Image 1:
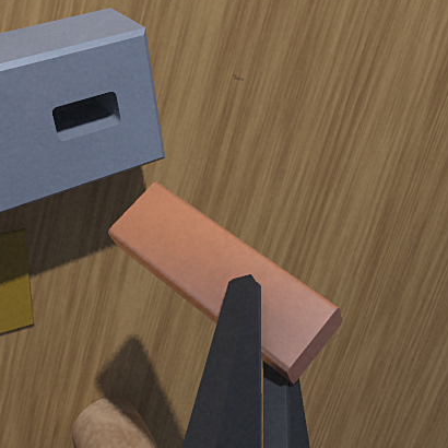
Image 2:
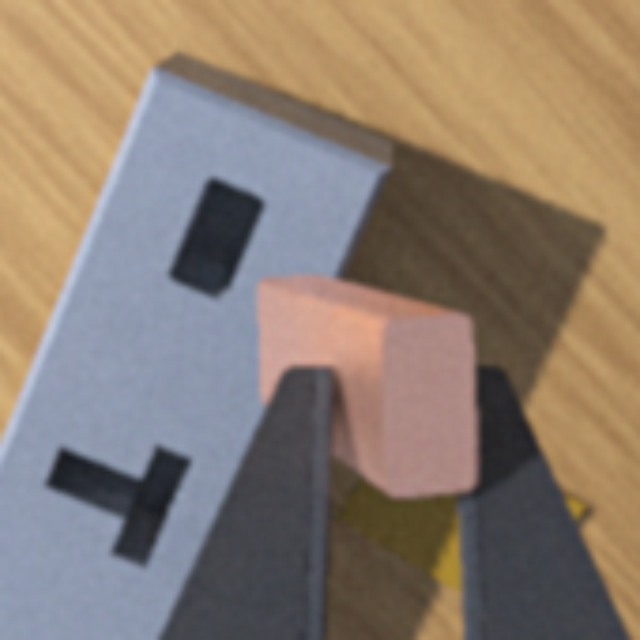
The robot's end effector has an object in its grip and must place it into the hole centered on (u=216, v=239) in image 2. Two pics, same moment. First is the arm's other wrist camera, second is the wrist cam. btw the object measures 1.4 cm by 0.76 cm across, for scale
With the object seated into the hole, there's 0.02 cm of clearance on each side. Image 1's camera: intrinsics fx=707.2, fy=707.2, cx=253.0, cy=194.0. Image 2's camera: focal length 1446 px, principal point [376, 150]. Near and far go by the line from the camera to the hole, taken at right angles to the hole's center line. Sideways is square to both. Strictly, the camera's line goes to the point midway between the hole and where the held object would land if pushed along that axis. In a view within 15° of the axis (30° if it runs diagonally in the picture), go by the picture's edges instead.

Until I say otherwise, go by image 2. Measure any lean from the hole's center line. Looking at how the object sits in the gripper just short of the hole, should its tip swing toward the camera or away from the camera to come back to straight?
Its tip should swing 17° toward the camera.
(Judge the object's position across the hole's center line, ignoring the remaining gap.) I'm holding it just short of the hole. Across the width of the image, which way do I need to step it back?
To the left.
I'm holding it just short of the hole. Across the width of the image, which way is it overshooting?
To the right.
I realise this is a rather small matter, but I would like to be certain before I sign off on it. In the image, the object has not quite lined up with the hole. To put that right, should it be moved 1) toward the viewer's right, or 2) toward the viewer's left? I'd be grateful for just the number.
2
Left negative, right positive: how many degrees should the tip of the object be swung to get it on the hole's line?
13°
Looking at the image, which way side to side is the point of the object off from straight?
Left
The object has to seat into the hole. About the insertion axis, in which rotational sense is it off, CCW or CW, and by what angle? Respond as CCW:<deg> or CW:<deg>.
CCW:23
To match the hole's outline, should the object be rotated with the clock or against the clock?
with
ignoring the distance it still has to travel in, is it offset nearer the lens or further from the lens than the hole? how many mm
further from the lens, 0.9 mm
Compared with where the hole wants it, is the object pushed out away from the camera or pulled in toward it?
Pushed out
